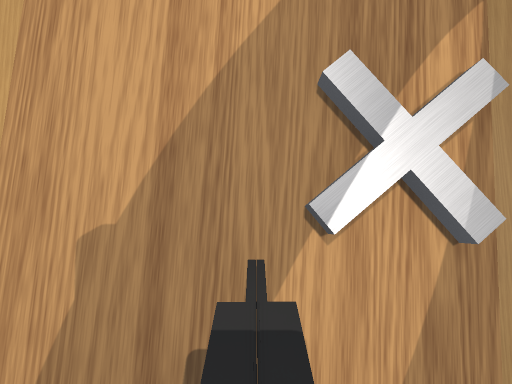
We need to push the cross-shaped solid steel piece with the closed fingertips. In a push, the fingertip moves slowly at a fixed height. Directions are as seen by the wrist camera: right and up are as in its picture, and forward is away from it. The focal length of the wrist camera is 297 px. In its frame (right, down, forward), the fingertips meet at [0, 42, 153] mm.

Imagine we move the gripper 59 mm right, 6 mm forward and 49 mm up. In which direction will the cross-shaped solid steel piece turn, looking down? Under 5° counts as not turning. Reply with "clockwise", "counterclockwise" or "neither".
neither

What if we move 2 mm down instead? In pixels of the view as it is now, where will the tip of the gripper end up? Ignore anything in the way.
[256, 275]
